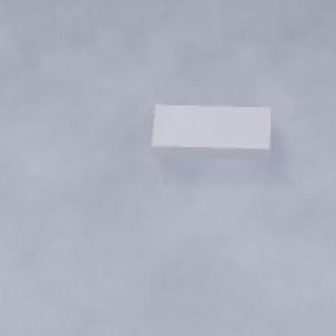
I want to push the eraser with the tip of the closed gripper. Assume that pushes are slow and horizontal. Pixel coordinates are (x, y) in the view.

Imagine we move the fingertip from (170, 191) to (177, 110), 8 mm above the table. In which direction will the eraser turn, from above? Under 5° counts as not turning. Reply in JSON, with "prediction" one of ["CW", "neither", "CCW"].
{"prediction": "CW"}
